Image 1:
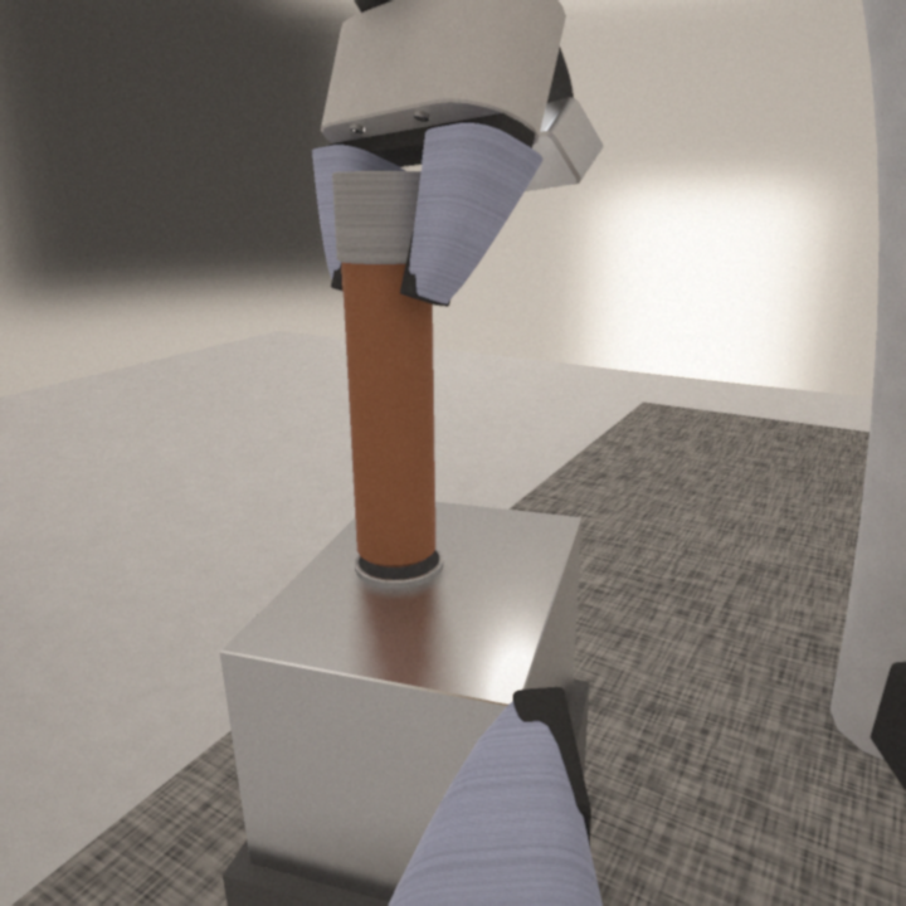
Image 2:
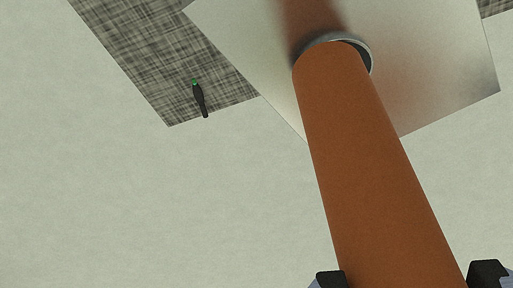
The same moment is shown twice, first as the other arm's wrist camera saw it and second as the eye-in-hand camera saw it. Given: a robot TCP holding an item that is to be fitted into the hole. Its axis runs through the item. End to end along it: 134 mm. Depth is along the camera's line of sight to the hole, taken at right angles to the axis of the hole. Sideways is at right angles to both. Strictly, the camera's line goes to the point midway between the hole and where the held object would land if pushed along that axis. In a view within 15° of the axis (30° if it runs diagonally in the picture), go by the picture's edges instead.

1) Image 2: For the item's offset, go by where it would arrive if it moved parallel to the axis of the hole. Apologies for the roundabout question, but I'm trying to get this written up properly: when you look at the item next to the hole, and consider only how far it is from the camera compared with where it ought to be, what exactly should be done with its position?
Move it farther from the camera
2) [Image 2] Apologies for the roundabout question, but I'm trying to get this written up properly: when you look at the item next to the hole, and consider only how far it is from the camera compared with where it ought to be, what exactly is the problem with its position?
It's too close to the camera
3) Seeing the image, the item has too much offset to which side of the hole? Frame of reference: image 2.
The left
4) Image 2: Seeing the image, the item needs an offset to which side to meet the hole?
The right
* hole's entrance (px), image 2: (336, 71)
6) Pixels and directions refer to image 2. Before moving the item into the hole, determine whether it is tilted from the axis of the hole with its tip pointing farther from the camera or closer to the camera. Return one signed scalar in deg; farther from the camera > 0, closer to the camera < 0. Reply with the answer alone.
1
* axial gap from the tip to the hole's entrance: 0.6 mm
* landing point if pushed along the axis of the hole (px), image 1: (396, 552)
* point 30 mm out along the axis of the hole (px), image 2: (354, 120)
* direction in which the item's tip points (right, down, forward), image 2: [-0.10, -0.73, 0.68]
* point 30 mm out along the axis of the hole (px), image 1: (395, 484)
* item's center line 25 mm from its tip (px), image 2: (339, 108)
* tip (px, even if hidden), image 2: (325, 68)
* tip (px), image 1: (396, 551)
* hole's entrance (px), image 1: (399, 559)
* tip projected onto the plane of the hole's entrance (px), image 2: (325, 68)
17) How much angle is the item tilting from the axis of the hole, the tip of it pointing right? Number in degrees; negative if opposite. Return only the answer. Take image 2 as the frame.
0
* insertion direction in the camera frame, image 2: [-0.10, -0.74, 0.67]
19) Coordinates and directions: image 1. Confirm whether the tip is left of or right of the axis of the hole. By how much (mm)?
0.8 mm left
